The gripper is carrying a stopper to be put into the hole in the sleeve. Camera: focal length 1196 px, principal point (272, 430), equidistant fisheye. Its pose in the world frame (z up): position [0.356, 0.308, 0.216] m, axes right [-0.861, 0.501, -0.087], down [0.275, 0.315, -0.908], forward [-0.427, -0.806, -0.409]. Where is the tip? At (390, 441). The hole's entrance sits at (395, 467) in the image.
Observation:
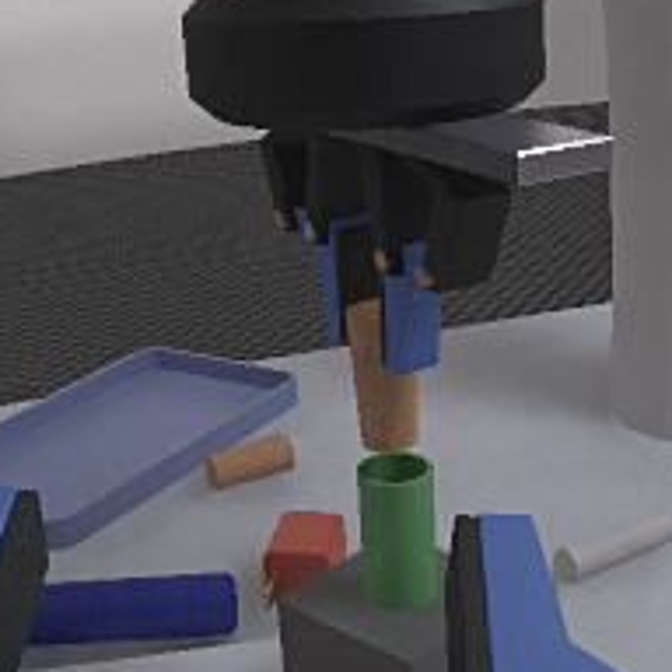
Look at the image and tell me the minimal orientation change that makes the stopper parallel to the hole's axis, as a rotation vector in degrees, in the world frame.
[-2, 0, 0]

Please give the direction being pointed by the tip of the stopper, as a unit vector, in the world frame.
[0.00, 0.04, -1.00]

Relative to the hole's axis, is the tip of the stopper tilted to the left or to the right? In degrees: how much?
right, 1 degree

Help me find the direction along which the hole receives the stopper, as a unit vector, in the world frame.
[0.00, 0.00, -1.00]

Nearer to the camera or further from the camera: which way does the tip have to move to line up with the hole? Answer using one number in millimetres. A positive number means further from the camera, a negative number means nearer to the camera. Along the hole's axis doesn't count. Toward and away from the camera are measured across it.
+0.6

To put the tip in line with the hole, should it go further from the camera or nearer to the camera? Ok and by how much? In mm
further, 0.6 mm

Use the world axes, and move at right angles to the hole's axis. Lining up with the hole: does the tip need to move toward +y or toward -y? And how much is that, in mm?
0.0 mm
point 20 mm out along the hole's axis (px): (391, 392)
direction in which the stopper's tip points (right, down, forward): [0.10, 0.92, 0.38]
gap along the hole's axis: 7.5 mm
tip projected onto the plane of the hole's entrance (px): (391, 469)
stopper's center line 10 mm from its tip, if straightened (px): (388, 403)
